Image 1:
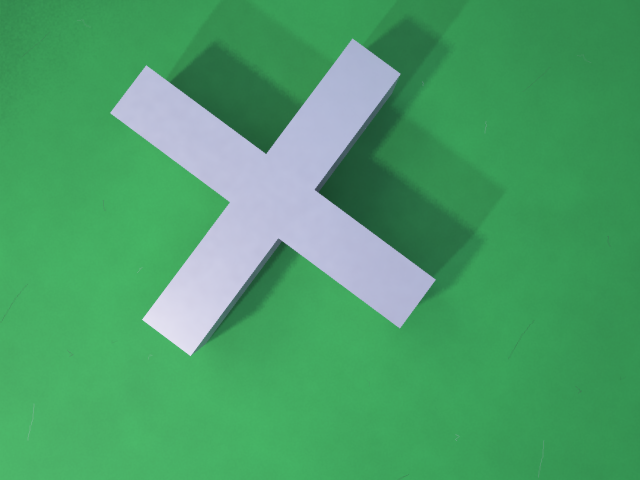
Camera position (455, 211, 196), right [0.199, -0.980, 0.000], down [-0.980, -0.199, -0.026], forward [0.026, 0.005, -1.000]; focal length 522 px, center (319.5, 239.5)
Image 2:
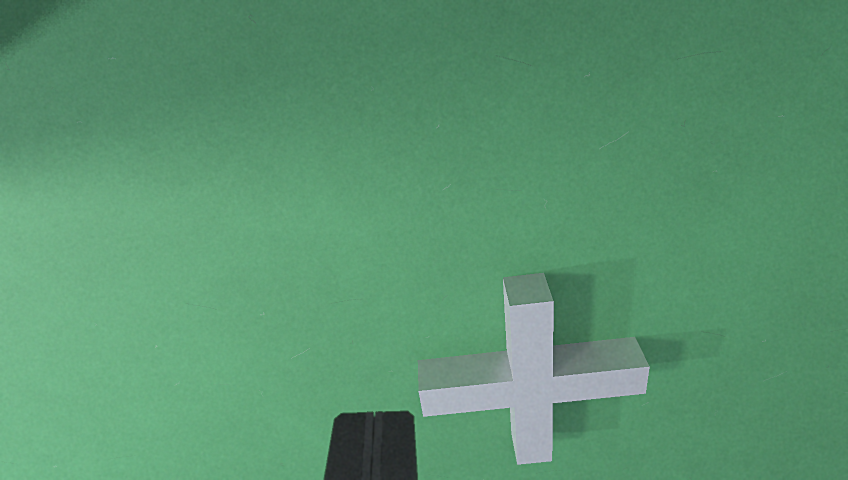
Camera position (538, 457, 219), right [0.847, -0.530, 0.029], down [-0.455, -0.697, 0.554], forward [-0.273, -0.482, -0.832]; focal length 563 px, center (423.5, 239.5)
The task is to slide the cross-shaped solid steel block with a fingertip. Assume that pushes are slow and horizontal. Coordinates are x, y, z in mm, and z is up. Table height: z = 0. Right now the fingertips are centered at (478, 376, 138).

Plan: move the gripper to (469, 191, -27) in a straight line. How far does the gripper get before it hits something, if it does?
About 176 mm
